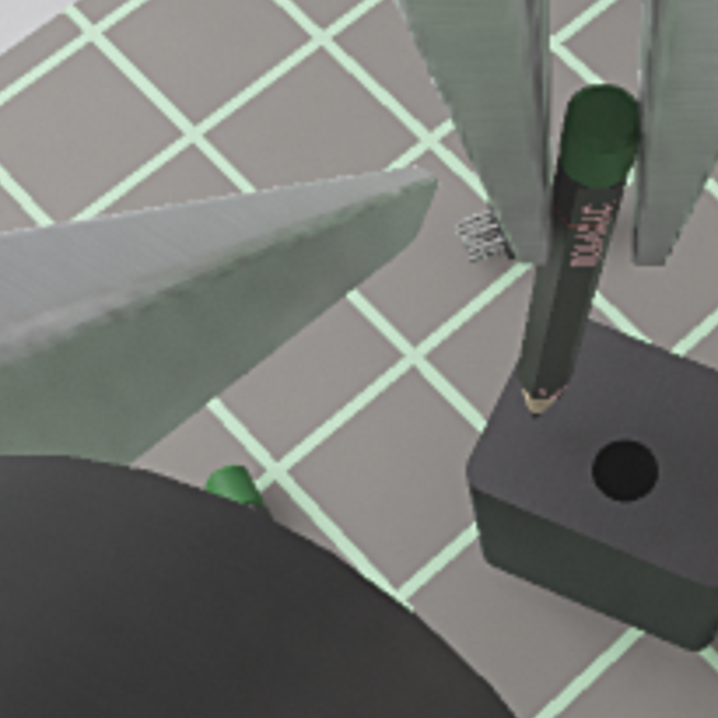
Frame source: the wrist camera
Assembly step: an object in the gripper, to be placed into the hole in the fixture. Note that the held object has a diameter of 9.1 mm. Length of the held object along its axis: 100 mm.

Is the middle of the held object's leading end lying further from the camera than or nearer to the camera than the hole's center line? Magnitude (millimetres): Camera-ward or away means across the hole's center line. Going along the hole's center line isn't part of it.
further, 9 mm

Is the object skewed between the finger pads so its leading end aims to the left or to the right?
left

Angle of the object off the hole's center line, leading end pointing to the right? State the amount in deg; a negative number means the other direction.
-6

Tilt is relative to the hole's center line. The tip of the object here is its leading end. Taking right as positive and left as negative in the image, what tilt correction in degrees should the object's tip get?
6°

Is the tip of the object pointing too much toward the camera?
No
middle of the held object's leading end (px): [534, 415]
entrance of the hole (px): [625, 470]
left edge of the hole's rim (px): [591, 470]
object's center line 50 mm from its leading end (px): [562, 296]
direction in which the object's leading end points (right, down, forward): [-0.11, 0.34, 0.94]
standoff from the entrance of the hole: 3 mm
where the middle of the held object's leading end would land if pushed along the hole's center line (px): [535, 421]
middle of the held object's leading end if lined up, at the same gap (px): [625, 465]
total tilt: 7°
